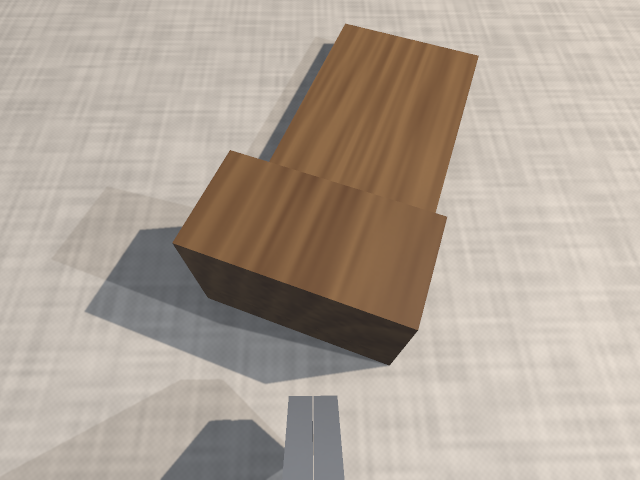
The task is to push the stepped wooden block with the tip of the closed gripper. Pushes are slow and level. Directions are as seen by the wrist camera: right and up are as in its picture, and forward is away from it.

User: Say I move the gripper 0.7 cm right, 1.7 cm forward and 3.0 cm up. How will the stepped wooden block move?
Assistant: It slides along with almost no turn.

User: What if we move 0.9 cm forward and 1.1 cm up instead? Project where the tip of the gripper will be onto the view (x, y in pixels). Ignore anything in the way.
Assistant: (313, 370)

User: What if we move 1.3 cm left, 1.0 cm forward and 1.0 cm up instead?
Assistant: (263, 371)

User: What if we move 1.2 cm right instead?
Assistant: (365, 429)

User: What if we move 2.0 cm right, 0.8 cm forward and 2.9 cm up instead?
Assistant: (395, 301)
